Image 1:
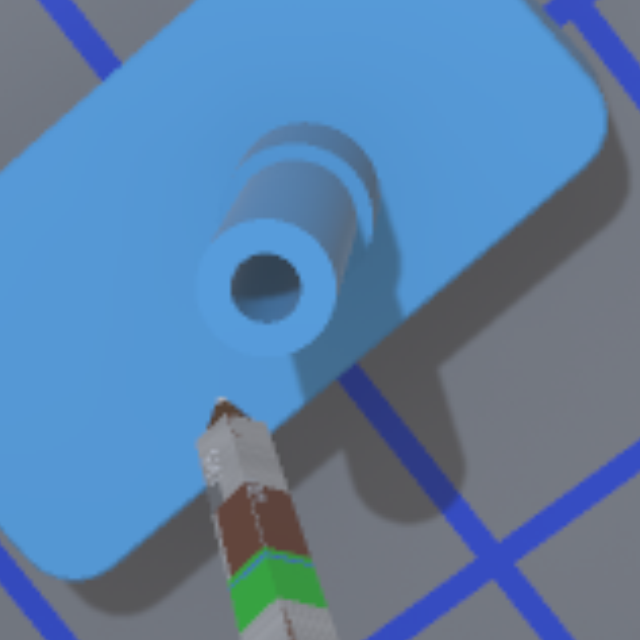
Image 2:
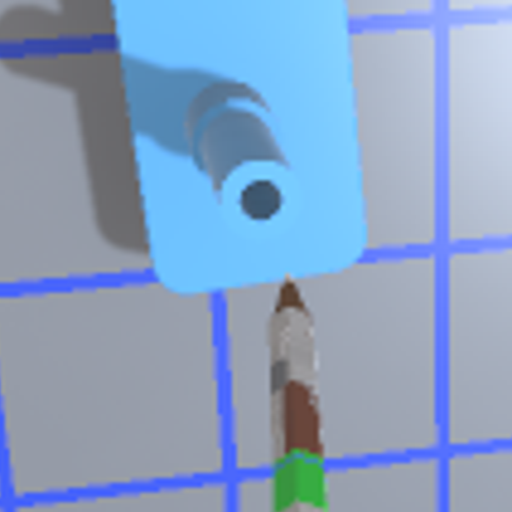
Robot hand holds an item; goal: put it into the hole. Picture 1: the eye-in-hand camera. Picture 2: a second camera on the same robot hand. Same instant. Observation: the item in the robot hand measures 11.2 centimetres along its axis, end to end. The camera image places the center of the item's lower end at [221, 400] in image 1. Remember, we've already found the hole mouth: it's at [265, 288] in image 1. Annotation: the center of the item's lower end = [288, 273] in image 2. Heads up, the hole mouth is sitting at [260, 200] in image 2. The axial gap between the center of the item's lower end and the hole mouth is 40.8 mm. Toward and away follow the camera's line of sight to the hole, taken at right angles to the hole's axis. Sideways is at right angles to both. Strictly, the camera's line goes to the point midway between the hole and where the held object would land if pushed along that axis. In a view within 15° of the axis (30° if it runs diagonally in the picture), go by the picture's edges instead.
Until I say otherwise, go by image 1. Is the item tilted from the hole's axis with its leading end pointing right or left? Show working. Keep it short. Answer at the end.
Leading end at [221, 400]
50 mm back along its center line: [275, 592]
If it were straight, that would be at [142, 586]
The difference has a component of 131.6 px right
At about 13.97 px/mm, that's 131.6 / 13.97 = 9.4 mm
Its tail end leans asin(9.4 / 50) = 11° that way, so its leading end points left
Answer: left
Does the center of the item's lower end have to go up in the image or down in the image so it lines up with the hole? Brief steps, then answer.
Leading end at [221, 400], hole at [265, 288]
Gap along the axis ≈ 40.8 mm
Pushed straight in, it lands at [264, 300]
Its miss has a component of 12.3 px down in the image
Scale that way ≈ 9.08 px/mm
Offset = 12.3 / 9.08 = 1.4 mm
Answer: up
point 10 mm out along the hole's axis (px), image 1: [256, 309]
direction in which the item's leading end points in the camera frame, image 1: [-0.15, -0.14, 0.98]
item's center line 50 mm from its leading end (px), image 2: [299, 471]
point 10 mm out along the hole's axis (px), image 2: [268, 217]
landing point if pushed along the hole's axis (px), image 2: [255, 195]
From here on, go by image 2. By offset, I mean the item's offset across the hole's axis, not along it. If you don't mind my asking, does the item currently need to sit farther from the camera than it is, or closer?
farther
